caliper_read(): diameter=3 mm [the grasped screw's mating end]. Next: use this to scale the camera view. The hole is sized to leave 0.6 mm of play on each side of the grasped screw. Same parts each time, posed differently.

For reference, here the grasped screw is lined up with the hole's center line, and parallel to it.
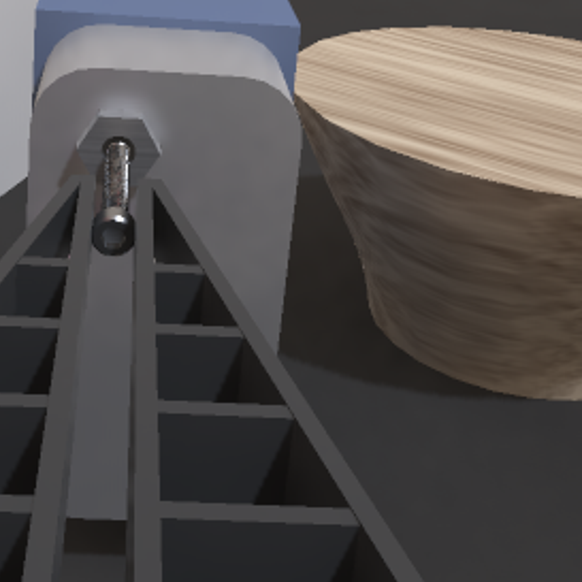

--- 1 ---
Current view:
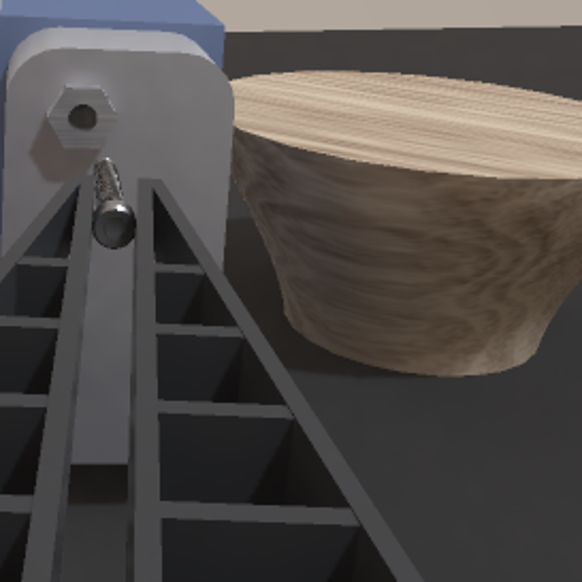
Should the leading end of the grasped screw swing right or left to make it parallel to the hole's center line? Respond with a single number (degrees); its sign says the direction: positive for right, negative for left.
-2
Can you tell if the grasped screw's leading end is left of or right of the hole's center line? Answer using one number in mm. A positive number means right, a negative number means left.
1.2
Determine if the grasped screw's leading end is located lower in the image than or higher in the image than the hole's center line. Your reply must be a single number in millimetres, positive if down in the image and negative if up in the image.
0.2
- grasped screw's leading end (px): (105, 169)
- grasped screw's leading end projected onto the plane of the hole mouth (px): (91, 119)
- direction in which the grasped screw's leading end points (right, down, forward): [-0.11, -0.20, 0.97]
